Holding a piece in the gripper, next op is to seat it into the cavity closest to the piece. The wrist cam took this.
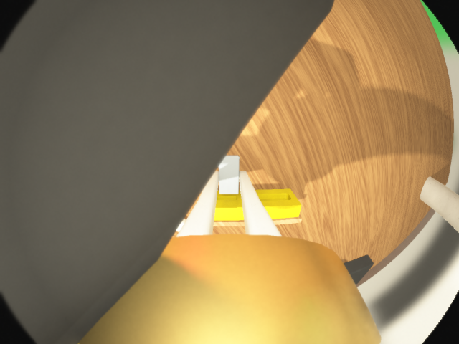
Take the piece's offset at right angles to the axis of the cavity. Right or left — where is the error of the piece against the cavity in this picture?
Right
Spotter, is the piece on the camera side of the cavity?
No
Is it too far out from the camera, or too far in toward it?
Too far out from the camera, 3.7 mm.
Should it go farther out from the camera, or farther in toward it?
Farther in toward the camera, 3.7 mm.
